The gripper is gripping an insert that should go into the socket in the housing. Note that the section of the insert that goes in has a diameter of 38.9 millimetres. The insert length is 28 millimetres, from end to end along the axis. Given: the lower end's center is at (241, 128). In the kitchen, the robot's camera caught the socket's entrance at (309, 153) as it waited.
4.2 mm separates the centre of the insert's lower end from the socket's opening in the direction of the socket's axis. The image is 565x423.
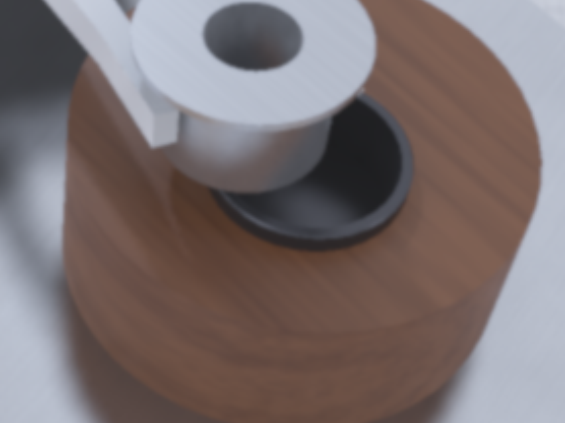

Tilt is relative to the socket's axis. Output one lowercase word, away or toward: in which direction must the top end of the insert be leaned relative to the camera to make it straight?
toward

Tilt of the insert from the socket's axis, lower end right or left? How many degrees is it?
2.2° right

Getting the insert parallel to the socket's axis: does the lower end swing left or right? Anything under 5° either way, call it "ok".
ok

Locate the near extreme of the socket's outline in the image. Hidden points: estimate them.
(296, 225)

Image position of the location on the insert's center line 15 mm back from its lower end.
(247, 80)

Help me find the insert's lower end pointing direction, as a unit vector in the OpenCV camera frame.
[-0.02, 0.57, 0.82]

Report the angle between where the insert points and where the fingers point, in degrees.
90.0

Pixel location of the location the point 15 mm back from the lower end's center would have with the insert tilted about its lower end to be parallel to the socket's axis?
(249, 83)

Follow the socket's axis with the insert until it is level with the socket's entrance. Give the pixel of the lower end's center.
(239, 140)
